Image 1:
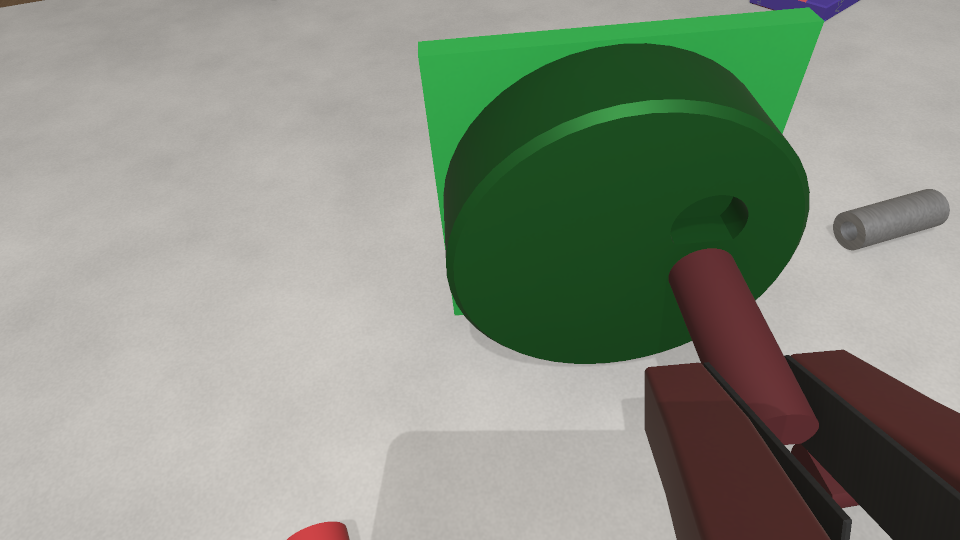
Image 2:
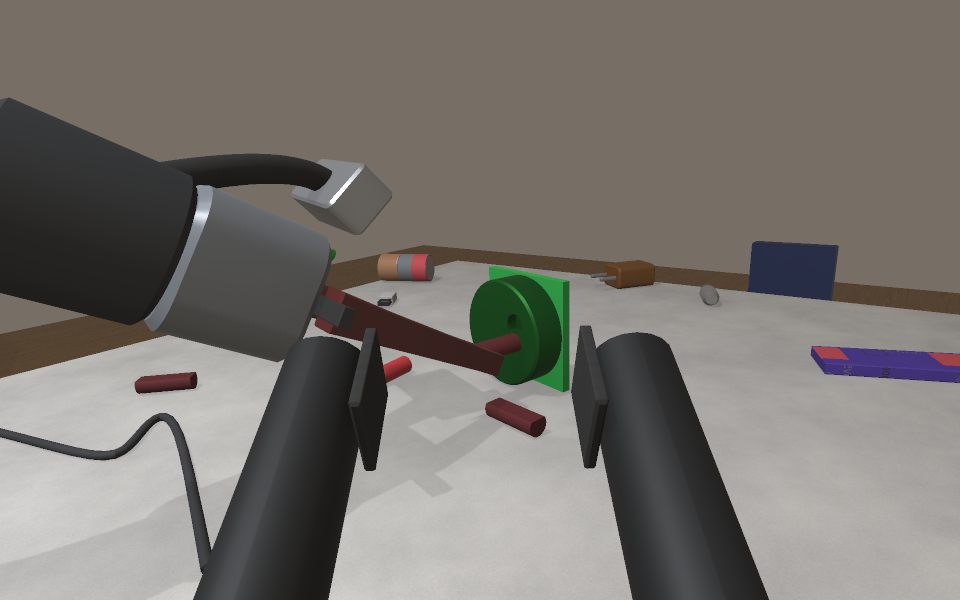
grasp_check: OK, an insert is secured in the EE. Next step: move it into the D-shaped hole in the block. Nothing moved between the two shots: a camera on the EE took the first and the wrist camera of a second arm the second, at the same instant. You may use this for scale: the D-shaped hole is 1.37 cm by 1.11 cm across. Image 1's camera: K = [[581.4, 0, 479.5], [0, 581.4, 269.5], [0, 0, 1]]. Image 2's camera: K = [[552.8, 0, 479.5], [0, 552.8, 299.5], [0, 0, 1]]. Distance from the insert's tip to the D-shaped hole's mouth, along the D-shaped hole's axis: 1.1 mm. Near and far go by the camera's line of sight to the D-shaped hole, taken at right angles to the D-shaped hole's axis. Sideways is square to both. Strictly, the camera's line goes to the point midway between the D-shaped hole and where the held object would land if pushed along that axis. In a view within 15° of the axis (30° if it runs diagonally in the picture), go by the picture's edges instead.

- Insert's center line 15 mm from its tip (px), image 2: (495, 348)
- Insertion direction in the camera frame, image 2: [0.79, -0.18, 0.58]

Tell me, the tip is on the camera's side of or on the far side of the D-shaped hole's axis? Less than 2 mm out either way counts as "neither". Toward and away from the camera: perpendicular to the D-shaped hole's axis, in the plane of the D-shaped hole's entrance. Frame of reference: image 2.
Far side

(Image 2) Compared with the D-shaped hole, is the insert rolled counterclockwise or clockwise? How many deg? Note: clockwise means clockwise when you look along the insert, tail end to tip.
0.0 degrees
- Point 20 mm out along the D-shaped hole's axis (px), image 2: (488, 332)
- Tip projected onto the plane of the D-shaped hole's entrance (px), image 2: (515, 342)
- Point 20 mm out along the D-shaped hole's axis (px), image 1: (752, 310)
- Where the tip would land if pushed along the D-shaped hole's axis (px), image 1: (699, 267)
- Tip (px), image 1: (701, 271)
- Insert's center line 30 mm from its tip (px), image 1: (764, 410)
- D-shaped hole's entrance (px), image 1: (709, 225)
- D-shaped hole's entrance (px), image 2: (514, 325)
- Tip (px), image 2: (514, 343)
